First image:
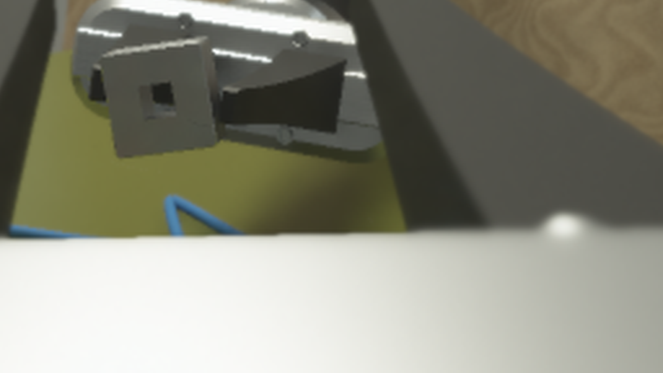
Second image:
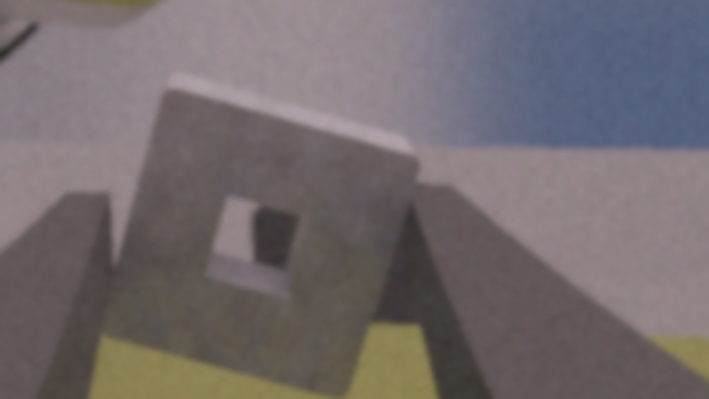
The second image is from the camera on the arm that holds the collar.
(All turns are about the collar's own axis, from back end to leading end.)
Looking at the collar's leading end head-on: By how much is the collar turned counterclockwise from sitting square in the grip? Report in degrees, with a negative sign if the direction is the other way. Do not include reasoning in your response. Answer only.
17
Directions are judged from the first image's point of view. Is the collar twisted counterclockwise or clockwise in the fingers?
Counterclockwise
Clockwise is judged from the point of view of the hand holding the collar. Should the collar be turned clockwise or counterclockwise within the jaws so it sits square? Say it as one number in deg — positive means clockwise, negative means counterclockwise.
-17
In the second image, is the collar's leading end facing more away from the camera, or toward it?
Away
